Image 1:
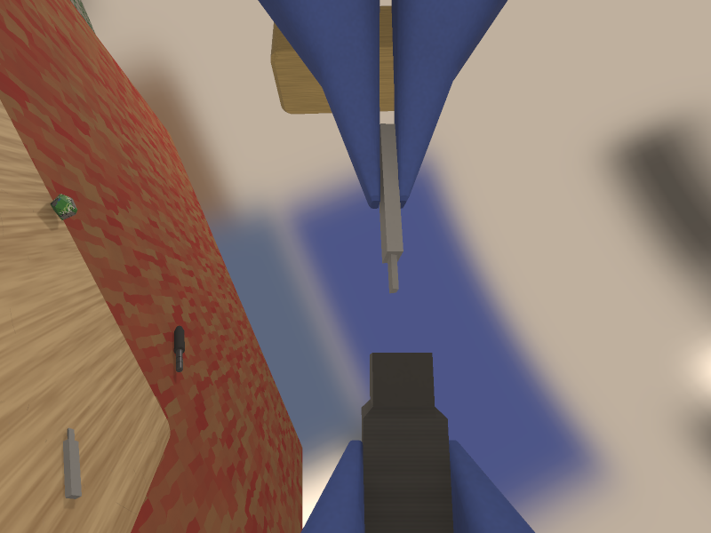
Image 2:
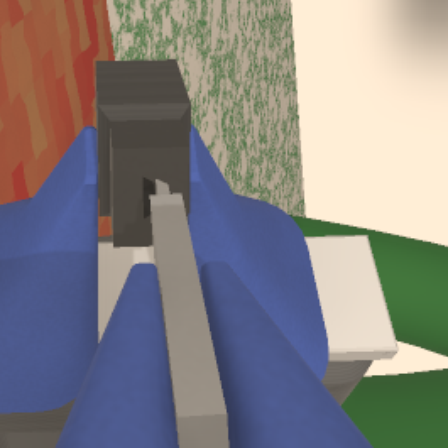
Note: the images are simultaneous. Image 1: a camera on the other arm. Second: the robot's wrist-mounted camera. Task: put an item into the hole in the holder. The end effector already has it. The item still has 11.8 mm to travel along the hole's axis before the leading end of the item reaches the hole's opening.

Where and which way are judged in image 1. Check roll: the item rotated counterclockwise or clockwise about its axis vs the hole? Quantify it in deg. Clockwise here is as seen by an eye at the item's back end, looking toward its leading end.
Counterclockwise, 3°
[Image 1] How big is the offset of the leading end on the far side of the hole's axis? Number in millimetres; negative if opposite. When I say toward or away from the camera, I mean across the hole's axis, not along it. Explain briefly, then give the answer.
Image 1: leading end at (394, 290), hole at (398, 353)
Image 2: leading end at (163, 198), hole at (150, 197)
Let g be the gap along the axis, d the offset away from image 1's camera, and s the offset to the right in image 1
s ≈ -0.4 mm
In image 1 it looks 11.7 mm out along the axis: 1.0 g - 0.02 d = 11.7
In image 2 it looks 0.2 mm out along the axis: 0.51 g - 0.84 d + 0.21 s = 0.2
Solving: g = 11.8 mm, d = 6.8 mm
Answer: 6.8
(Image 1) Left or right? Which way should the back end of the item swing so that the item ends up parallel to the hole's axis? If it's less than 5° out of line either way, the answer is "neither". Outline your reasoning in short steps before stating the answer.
Leading end at (394, 290)
30 mm back along its center line: (386, 152)
If it were straight, that would be at (390, 149)
The difference has a component of 4.8 px left
At about 4.76 px/mm, that's 4.8 / 4.76 = 1.0 mm
Its back end leans asin(1.0 / 30) = 2° that way, so its leading end points right
Answer: neither
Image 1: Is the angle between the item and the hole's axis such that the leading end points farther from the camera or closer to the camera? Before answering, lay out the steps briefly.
Leading end at (394, 290)
30 mm back along its center line: (386, 152)
If it were straight, that would be at (390, 149)
The difference has a component of 3.2 px farther from the camera
At about 2.34 px/mm, that's 3.2 / 2.34 = 1.4 mm
Its back end leans asin(1.4 / 30) = 3° that way, so its leading end points closer to the camera
Answer: Closer
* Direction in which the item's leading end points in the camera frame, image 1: [0.03, 0.95, -0.30]
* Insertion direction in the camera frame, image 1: [0.00, 0.97, -0.25]
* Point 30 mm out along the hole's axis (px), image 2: (182, 388)
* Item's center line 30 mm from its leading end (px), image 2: (196, 416)
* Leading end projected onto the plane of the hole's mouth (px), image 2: (152, 145)
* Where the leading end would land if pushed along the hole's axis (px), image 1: (395, 354)
